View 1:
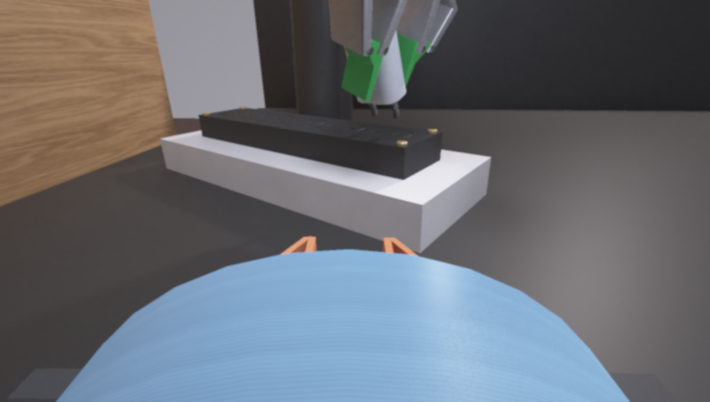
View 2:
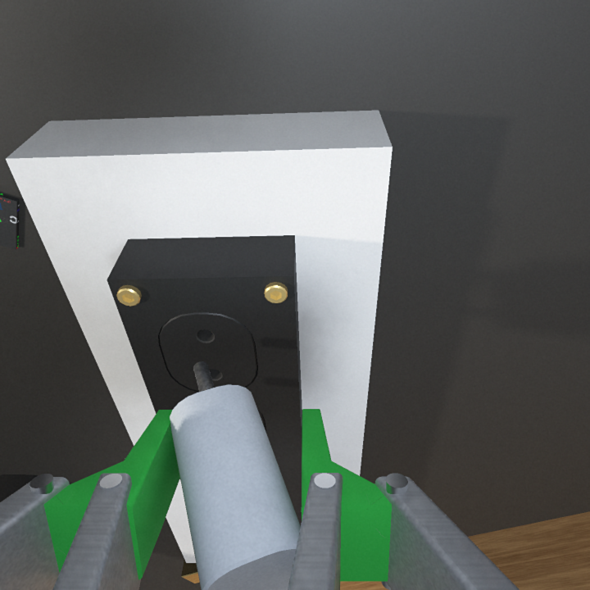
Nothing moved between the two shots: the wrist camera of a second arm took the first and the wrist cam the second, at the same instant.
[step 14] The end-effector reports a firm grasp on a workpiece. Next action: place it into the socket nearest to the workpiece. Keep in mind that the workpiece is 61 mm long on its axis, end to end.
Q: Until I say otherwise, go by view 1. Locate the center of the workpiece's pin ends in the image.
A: (385, 116)

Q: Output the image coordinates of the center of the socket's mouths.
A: (385, 133)

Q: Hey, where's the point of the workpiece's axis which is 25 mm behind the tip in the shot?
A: (378, 83)

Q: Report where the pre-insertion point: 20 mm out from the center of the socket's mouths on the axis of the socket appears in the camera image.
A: (386, 105)

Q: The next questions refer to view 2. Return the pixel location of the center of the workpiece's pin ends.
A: (204, 385)

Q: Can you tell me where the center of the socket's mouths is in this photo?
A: (209, 356)

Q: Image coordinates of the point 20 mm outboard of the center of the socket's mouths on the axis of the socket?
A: (199, 405)

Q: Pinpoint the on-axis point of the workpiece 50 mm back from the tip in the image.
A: (247, 540)

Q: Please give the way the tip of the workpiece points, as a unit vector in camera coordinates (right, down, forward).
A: [-0.34, -0.59, 0.73]

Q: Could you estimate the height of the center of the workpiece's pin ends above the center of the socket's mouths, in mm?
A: 12 mm

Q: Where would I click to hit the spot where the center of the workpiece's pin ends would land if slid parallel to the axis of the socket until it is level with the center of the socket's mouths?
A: (210, 356)

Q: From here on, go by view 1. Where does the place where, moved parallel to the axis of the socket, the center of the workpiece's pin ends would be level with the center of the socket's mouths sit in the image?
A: (385, 133)

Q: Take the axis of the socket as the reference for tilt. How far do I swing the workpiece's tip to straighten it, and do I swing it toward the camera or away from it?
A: 18°, toward the camera

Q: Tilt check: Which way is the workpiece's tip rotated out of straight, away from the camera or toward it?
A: The tip is rotated 18° away from the camera.

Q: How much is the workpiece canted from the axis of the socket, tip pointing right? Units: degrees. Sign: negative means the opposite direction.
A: 11

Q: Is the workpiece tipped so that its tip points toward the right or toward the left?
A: Its tip points toward the right.

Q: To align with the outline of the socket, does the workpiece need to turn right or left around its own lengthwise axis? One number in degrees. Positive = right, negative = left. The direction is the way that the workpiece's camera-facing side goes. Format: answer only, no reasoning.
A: 1

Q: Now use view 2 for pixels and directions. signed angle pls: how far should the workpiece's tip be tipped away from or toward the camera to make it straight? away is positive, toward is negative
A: -6°
